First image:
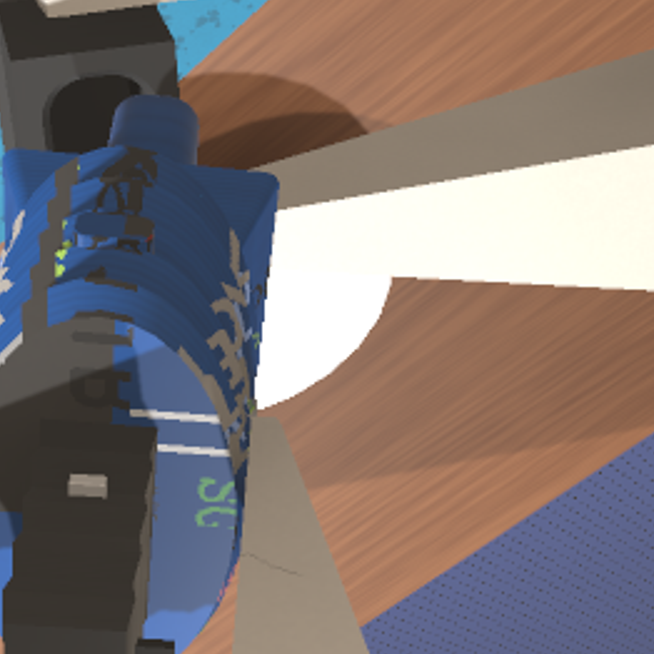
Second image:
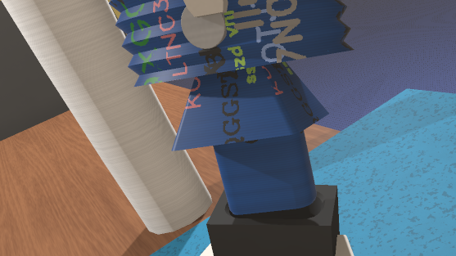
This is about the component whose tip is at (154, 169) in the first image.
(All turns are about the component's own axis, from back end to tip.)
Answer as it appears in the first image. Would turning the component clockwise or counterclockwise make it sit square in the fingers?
Counterclockwise
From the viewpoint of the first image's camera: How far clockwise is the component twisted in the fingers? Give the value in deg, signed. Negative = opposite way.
7
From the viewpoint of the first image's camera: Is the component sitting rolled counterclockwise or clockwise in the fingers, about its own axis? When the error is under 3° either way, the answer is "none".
Clockwise
